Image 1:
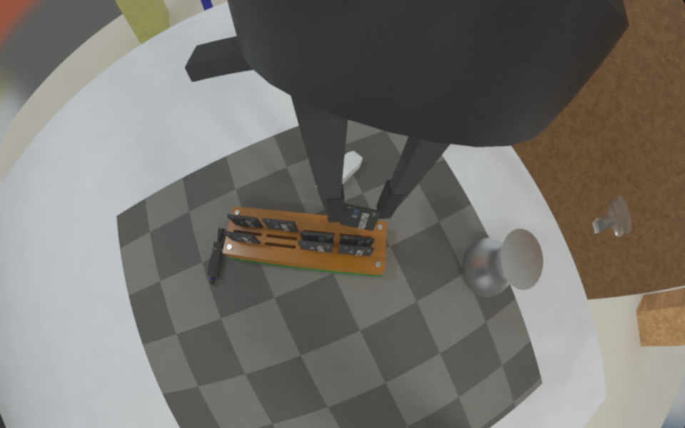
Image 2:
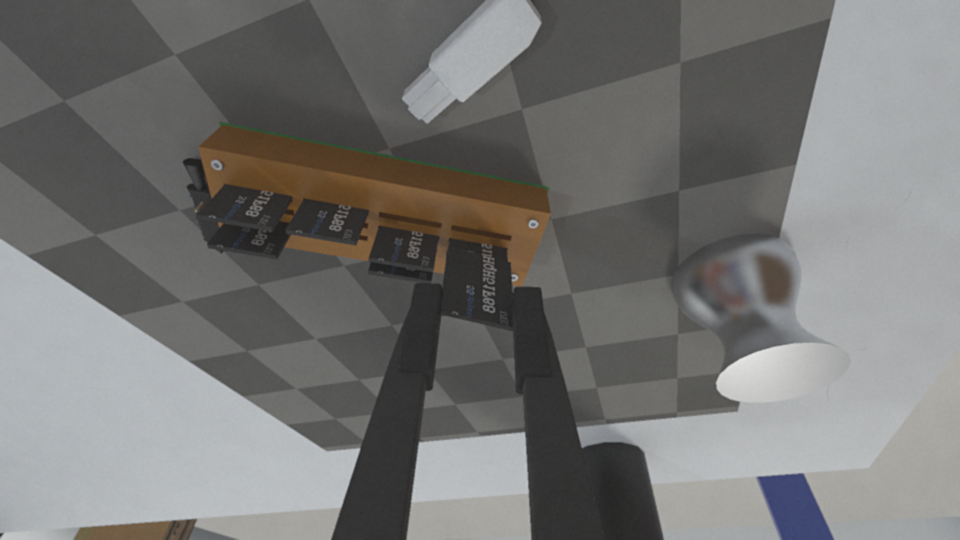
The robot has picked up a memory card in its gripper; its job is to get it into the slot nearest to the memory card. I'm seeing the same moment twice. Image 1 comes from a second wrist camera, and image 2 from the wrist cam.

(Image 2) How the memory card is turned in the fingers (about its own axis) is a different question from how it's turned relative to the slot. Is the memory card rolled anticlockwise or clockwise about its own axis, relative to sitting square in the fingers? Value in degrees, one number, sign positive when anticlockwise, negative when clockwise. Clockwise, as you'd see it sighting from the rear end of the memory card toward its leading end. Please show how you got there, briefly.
Across its leading end, its midline runs from (447, 247) to (509, 263)
Square in the fingers, that would run from (446, 254) to (511, 256)
So it's rolled about 16° clockwise
So: -16

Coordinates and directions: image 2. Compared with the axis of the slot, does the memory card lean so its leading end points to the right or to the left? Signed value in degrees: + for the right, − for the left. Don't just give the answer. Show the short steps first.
Leading end at (479, 255)
30 mm back along its center line: (477, 316)
If it were straight, that would be at (477, 318)
The difference has a component of 0.4 px to the right
At about 3.19 px/mm, that's 0.4 / 3.19 = 0.1 mm
Its rear end leans asin(0.1 / 30) = 0° that way
So: 0

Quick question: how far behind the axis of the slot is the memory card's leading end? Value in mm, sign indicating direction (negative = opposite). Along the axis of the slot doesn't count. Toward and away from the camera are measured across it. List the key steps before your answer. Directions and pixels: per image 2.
Image 2: leading end at (479, 255), slot at (481, 233)
Image 1: leading end at (356, 226), slot at (355, 236)
Let g be the gap along the axis, d the offset away from image 2's camera, and s the offset to the right in image 2
s ≈ -0.7 mm
In image 2 it looks 8.4 mm out along the axis: 0.61 g + 0.79 d = 8.4
In image 1 it looks 6.9 mm out along the axis: 0.29 g - 0.87 d + 0.39 s = 6.9
Solving: g = 17.1 mm, d = -2.6 mm
So: -2.6

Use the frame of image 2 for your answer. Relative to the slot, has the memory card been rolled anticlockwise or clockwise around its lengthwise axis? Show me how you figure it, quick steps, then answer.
Across its leading end, its midline runs from (447, 247) to (509, 263)
Matched to the slot, that would run from (446, 250) to (510, 261)
So it's rolled about 6° clockwise
So: clockwise

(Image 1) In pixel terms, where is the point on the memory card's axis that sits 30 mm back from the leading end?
(361, 209)

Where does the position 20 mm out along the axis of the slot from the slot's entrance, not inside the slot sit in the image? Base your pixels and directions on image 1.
(358, 228)

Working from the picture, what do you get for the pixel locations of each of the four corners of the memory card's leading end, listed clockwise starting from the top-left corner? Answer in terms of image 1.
(340, 222), (373, 228), (372, 231), (339, 224)

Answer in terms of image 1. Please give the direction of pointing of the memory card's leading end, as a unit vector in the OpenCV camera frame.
[-0.02, 0.38, 0.92]

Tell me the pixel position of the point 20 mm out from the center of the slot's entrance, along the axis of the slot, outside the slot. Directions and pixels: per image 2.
(480, 266)

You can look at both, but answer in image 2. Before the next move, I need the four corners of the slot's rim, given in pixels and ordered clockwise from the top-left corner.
(451, 224), (512, 235), (510, 240), (450, 230)

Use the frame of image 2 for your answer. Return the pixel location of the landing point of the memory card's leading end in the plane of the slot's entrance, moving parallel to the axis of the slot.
(480, 227)

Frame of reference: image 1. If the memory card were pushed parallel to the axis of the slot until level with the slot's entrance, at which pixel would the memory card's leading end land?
(354, 233)

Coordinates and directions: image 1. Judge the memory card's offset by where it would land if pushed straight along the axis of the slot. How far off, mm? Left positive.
1.6 mm

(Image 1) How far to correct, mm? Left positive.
-1.6 mm
